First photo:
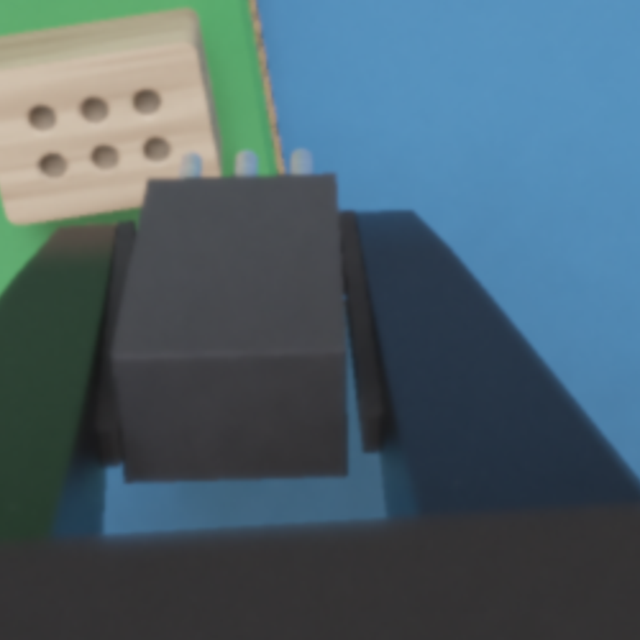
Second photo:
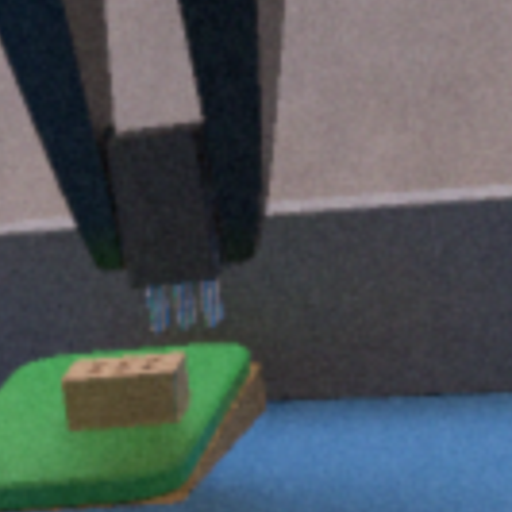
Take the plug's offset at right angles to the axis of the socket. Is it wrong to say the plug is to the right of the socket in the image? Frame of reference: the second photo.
No
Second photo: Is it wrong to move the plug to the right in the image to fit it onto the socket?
Yes
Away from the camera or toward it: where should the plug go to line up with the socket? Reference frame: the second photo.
Away from it
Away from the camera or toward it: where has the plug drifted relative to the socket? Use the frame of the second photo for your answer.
Toward it
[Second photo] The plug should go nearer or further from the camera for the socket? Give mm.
Further, 6.5 mm.
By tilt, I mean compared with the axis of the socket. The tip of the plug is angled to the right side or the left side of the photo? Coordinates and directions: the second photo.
It is angled to the right side.
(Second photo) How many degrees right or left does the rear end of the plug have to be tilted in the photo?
2.6° right.
